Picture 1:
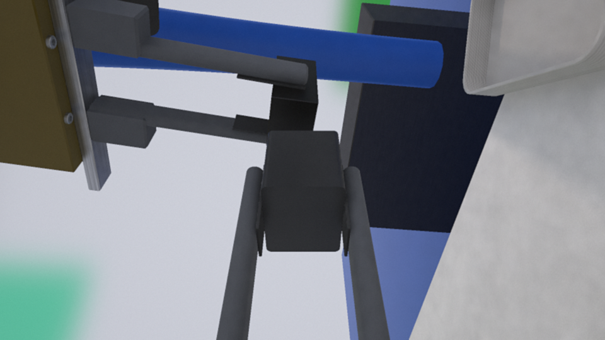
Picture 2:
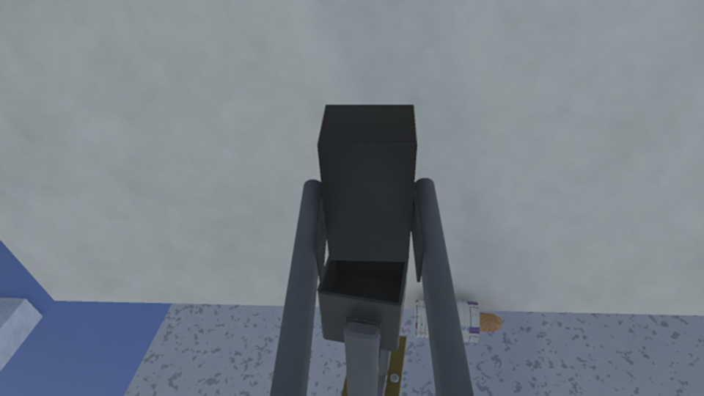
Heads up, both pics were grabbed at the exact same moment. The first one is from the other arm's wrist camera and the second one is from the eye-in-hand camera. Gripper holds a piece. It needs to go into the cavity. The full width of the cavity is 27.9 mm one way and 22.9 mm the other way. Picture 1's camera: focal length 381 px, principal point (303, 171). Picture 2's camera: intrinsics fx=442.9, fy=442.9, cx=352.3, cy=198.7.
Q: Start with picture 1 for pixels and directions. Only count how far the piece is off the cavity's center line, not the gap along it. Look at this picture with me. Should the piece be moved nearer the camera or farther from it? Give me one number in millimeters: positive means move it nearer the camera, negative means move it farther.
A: -2 mm
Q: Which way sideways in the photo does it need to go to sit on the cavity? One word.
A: right
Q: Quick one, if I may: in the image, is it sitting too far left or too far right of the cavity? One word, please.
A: left
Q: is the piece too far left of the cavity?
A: yes
